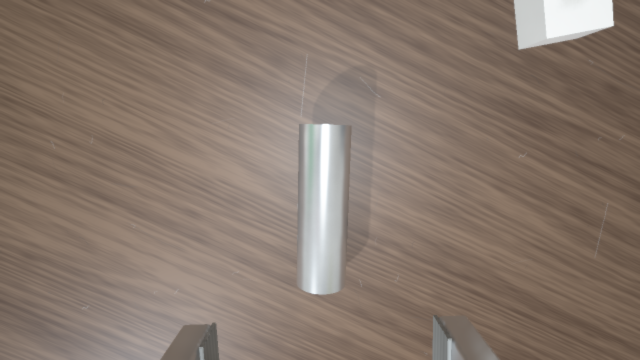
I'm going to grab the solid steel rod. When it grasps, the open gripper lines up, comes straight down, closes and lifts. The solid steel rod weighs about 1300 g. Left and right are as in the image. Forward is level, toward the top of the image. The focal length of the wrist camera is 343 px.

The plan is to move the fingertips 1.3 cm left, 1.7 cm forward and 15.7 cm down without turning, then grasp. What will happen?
It's held firmly, and lifts cleanly.
